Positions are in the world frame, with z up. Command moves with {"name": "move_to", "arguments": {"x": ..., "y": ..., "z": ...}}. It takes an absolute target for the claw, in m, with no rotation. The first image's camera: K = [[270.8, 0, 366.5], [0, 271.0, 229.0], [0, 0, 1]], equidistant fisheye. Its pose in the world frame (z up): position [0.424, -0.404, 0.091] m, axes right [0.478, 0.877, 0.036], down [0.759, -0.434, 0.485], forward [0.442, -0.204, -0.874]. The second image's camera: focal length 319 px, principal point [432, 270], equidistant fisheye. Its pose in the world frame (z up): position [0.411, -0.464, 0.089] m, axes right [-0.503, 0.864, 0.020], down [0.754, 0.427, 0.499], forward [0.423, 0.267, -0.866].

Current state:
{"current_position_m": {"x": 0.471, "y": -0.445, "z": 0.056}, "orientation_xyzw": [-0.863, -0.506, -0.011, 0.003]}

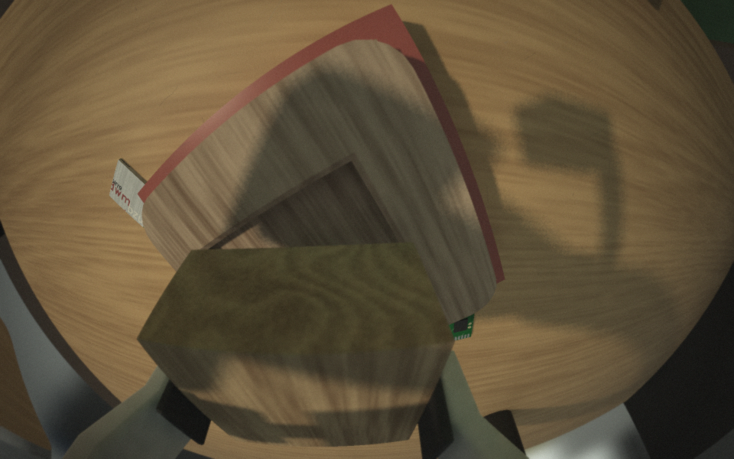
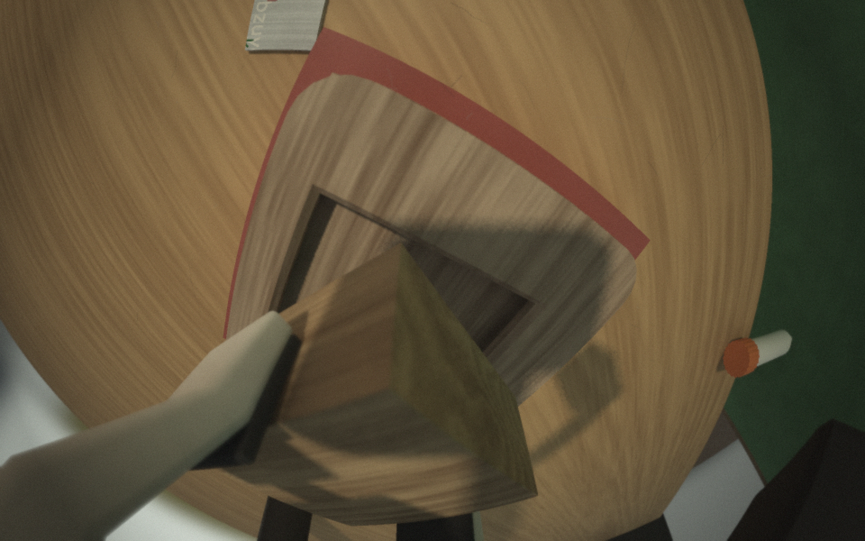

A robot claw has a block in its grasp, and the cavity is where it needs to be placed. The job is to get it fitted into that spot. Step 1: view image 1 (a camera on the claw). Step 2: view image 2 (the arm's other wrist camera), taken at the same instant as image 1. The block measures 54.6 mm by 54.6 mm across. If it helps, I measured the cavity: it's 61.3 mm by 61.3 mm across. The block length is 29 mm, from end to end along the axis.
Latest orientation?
[-0.863, -0.506, -0.011, 0.003]
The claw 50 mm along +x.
{"name": "move_to", "arguments": {"x": 0.521, "y": -0.445, "z": 0.056}}
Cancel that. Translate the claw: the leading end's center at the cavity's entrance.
{"name": "move_to", "arguments": {"x": 0.471, "y": -0.444, "z": 0.042}}
